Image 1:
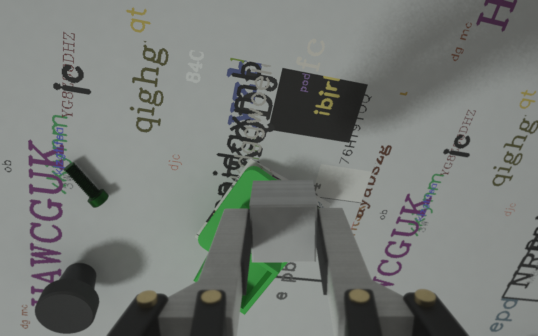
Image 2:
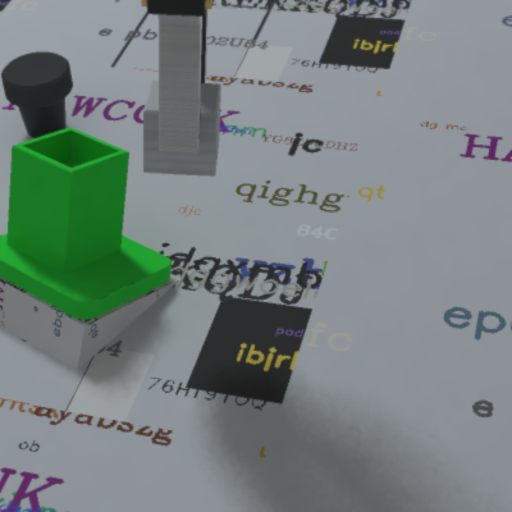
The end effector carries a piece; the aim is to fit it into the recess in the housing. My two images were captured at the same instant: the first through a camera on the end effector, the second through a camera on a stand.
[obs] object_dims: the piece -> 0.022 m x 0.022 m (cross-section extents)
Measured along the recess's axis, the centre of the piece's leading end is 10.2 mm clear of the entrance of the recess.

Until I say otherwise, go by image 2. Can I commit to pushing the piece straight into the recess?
Not yet. Swing the piece's back end 5 degrees right and 6 degrees away from the camera, pivoting on its leading end. Roll it 35 degrees clockwise, as seen from its back end. Shift the piece 36 mm left and 25 mm away from the camera. Then slide it straight in.
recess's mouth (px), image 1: [235, 277]
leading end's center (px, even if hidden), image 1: [283, 206]
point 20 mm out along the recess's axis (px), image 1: [225, 304]
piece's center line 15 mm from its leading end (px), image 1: [283, 225]
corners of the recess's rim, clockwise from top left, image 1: [228, 243], [272, 273], [243, 309], [200, 280]
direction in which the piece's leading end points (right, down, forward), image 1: [0.02, -0.36, 0.93]
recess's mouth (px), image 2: [71, 148]
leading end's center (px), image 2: [182, 158]
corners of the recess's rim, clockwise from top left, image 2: [22, 145], [70, 130], [119, 151], [71, 167]
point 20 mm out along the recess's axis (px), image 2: [75, 91]
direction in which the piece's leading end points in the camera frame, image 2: [-0.02, 0.89, 0.45]
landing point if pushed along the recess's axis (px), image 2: [178, 188]
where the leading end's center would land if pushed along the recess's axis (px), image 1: [285, 196]
